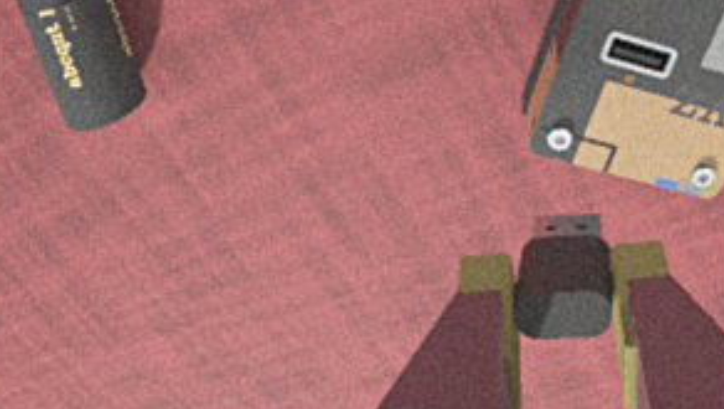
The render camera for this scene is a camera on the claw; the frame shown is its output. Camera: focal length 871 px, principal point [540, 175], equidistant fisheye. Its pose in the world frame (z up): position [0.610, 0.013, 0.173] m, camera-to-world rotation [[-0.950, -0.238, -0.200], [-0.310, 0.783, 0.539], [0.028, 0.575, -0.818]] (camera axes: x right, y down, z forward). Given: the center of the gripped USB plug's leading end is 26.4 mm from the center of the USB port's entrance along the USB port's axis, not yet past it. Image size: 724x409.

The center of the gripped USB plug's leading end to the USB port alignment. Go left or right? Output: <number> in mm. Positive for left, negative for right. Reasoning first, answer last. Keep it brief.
Leading end at [568, 225], USB port at [639, 55]
Gap along the axis ≈ 26.4 mm
Pushed straight in, it lands at [561, 144]
Its miss has a component of 91.9 px left
Scale that way ≈ 5.07 px/mm
Offset = 91.9 / 5.07 = 18.1 mm
Answer: -18.1

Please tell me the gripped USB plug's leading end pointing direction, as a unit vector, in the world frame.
[-0.15, 0.19, -0.97]

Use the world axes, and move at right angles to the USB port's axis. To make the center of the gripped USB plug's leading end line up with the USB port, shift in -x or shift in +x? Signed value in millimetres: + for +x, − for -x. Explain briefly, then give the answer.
Move right ≈ 18.1 mm, along [-0.88, -0.48, 0.00]
Move away from the camera ≈ -17.3 mm, along [-0.48, 0.88, 0.00]
x: 18.1 × -0.88 + -17.3 × -0.48 = -7.6 mm
Answer: -7.6

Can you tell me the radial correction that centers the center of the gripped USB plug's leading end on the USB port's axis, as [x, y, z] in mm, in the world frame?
[-7.7, -23.9, 0.0]

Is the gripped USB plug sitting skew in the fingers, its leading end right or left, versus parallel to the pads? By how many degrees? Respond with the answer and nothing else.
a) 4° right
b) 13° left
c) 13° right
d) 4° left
a

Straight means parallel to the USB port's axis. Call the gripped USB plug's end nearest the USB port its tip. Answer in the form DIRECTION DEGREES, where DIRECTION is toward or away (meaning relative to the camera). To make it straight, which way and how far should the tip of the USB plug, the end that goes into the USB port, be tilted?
toward 14

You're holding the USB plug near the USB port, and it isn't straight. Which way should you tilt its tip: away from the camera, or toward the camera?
toward

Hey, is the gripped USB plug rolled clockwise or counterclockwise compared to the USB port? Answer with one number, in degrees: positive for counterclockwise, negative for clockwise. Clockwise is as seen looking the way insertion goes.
+22

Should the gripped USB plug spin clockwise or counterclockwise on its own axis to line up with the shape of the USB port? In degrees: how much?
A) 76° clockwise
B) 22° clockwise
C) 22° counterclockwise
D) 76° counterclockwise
B

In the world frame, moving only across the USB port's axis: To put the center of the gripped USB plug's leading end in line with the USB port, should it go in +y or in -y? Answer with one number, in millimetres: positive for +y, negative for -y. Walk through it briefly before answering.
Move right ≈ 18.1 mm, along [-0.88, -0.48, 0.00]
Move away from the camera ≈ -17.3 mm, along [-0.48, 0.88, 0.00]
y: 18.1 × -0.48 + -17.3 × 0.88 = -23.9 mm
Answer: -23.9

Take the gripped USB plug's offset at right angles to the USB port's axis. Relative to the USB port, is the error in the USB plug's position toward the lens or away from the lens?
Away from the lens
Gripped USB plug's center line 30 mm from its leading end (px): [562, 311]
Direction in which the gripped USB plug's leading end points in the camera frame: [0.06, -0.37, 0.93]
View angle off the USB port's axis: 28°
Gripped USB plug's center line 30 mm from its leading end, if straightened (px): [578, 347]
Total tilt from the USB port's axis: 14°
